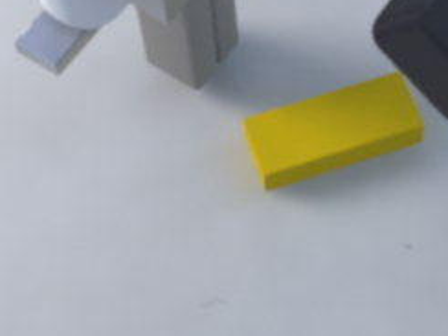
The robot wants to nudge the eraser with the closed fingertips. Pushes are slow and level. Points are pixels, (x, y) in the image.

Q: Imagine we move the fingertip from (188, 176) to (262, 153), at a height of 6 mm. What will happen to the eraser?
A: It slides along with almost no turn.
